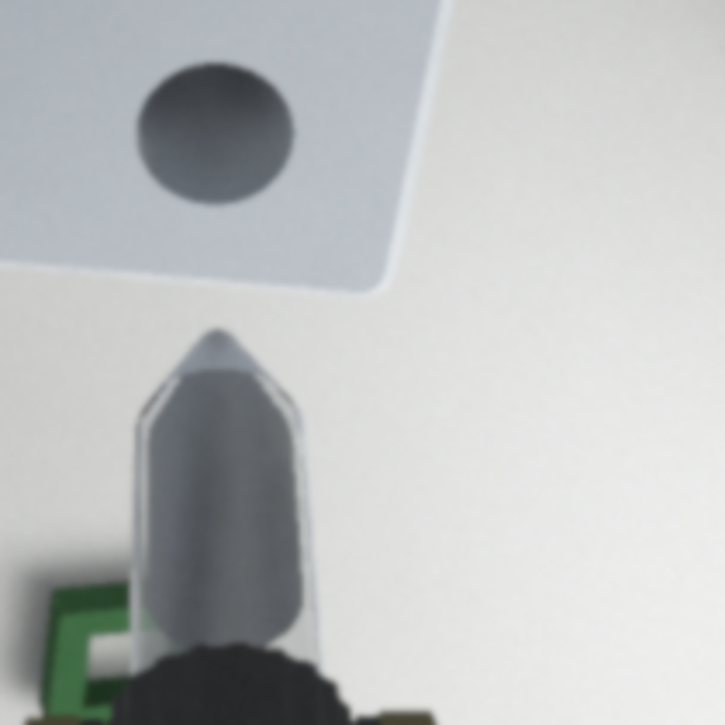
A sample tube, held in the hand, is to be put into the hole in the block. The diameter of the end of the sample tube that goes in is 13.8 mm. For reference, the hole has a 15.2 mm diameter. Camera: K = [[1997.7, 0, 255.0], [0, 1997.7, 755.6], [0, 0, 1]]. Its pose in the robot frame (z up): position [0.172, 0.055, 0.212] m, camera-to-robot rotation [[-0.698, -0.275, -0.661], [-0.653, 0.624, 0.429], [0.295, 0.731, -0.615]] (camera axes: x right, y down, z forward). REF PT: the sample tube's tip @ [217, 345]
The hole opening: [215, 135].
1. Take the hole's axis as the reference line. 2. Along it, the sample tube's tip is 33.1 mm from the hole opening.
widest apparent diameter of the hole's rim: 159 px
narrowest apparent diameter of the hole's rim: 142 px
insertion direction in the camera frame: [-0.03, -0.74, 0.67]
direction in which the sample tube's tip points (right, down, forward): [-0.03, -0.74, 0.67]
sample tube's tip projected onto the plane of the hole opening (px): [210, 135]
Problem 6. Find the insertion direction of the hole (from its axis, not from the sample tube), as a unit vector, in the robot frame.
[-0.22, -0.16, -0.96]
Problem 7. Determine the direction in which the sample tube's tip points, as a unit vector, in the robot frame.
[-0.22, -0.15, -0.96]
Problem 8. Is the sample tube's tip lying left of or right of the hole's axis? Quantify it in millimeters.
0.4 mm left
